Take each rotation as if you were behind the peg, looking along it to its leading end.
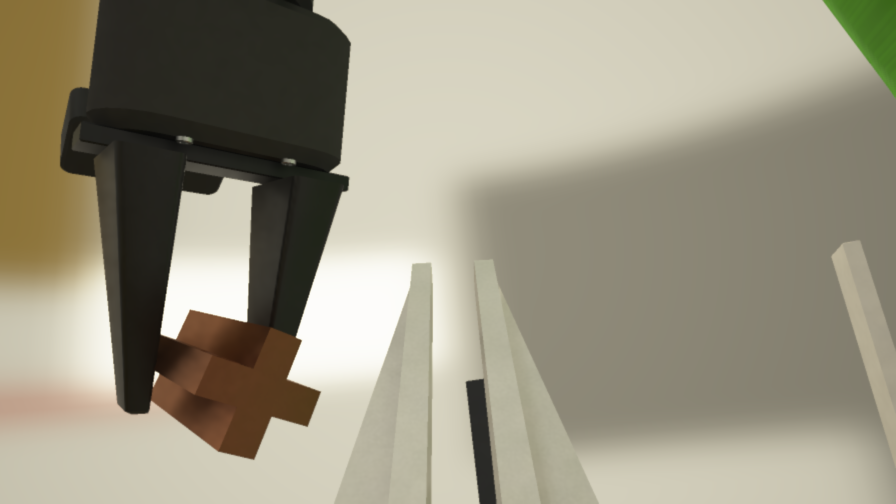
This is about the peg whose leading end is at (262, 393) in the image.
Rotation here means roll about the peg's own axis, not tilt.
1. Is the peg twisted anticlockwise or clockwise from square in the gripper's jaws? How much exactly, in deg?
19° anticlockwise
